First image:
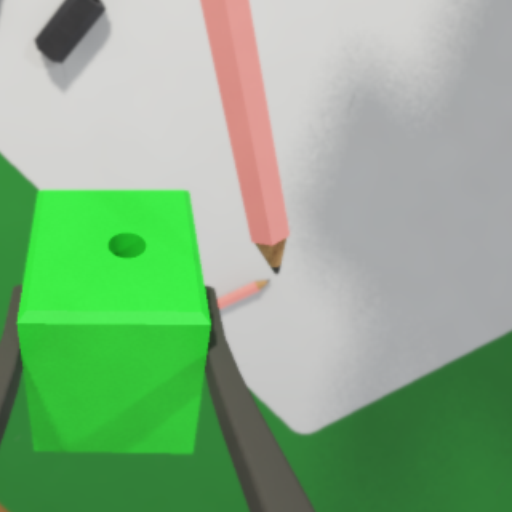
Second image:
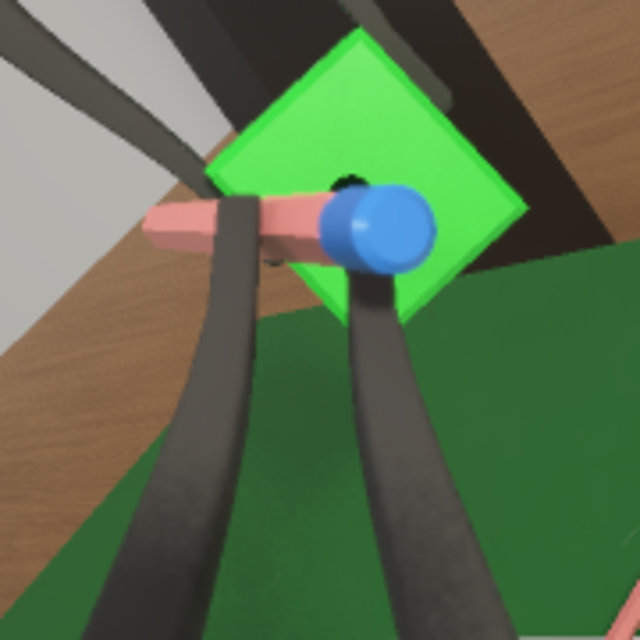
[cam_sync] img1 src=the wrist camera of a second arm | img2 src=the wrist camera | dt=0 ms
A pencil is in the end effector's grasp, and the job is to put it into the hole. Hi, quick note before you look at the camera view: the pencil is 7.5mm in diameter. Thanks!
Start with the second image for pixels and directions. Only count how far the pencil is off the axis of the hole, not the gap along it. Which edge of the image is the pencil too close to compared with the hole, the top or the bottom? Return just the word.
bottom
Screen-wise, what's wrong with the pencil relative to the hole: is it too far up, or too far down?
It's too far down on the screen.
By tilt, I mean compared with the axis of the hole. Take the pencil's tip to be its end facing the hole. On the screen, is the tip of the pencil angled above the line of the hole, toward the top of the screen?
No
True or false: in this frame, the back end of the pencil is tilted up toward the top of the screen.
True
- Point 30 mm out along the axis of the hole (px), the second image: (358, 219)
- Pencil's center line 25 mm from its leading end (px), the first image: (254, 155)
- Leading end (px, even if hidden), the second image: (154, 225)
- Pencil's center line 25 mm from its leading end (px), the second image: (182, 225)
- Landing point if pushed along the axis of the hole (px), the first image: (267, 315)
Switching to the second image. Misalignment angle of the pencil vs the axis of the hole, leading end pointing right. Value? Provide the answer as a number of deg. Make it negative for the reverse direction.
-16
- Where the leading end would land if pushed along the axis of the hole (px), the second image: (161, 217)
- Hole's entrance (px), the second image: (351, 199)
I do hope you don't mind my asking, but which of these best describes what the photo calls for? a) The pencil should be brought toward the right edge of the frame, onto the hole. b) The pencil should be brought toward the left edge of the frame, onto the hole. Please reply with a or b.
a
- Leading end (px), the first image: (276, 273)
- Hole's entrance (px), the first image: (127, 245)
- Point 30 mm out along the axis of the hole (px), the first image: (129, 127)
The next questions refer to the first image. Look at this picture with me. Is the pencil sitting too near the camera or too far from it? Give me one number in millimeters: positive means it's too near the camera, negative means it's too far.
+15.2 mm
